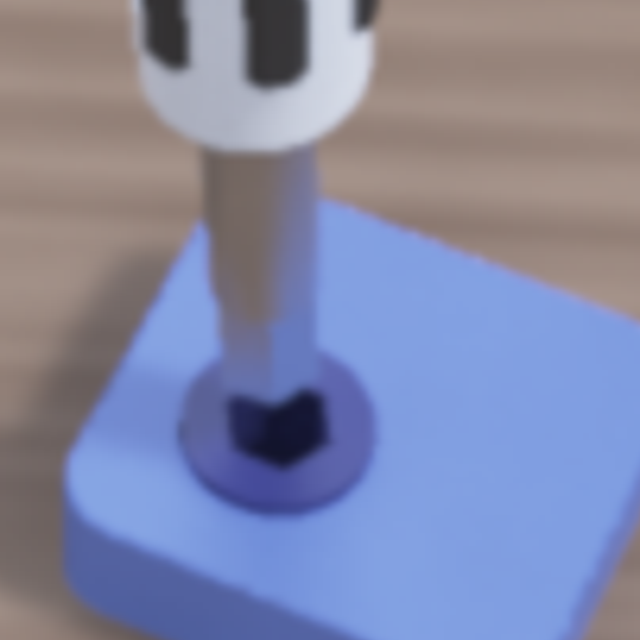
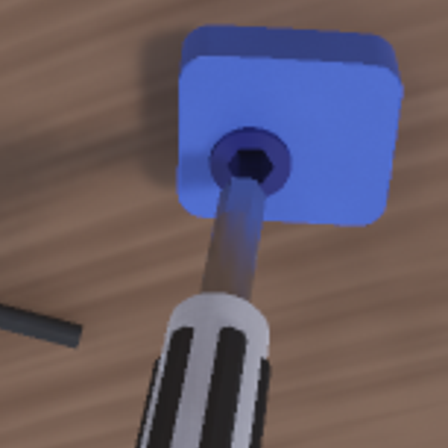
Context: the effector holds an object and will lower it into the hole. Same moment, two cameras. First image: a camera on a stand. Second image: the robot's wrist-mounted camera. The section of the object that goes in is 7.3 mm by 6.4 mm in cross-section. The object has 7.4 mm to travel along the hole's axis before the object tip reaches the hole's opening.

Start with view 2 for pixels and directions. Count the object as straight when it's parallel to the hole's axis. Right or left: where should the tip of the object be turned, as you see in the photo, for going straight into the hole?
left
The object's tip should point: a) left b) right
a
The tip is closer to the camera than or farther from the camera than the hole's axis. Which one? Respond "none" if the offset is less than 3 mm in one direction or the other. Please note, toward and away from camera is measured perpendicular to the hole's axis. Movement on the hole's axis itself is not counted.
none
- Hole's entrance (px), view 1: [278, 422]
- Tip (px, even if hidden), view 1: [268, 362]
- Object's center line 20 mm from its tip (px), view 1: [260, 188]
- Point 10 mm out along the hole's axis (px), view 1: [287, 343]
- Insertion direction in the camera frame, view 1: [0.00, 0.53, 0.85]
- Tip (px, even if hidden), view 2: [243, 193]
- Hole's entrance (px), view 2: [250, 166]
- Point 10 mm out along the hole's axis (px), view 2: [250, 201]
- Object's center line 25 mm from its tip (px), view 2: [225, 292]
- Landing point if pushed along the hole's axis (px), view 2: [243, 168]
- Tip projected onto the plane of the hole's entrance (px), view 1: [261, 420]
